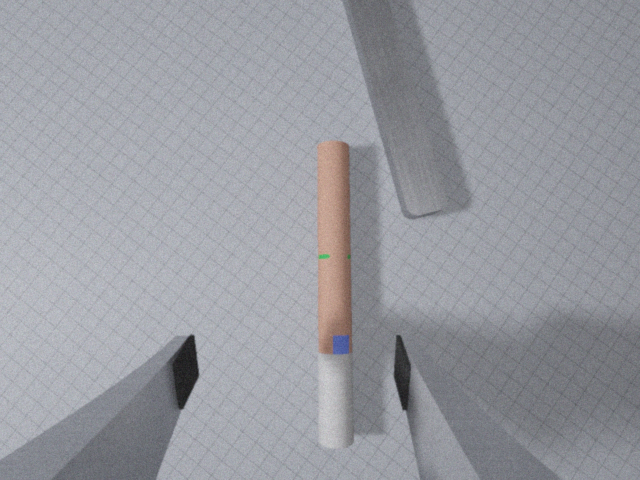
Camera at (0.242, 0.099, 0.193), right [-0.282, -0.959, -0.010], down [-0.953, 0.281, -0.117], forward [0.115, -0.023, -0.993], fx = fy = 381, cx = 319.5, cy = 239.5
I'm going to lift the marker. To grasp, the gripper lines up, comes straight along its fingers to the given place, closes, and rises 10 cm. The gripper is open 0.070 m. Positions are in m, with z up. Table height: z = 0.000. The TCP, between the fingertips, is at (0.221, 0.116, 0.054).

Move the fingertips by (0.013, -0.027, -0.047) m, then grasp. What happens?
It's held firmly, and lifts cleanly.

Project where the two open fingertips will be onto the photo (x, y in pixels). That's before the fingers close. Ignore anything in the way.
(276, 293) and (421, 294)

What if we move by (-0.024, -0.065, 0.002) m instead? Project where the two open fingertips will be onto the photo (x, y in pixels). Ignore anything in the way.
(393, 370) and (595, 371)

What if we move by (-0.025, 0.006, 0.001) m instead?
(198, 432) and (402, 433)

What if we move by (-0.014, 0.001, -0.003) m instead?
(207, 392) and (402, 393)

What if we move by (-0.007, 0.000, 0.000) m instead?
(202, 374) and (400, 375)

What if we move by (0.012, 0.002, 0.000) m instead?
(184, 322) and (379, 322)

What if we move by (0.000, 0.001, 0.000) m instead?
(195, 355) and (393, 356)

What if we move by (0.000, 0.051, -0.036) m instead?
(112, 373) and (269, 373)
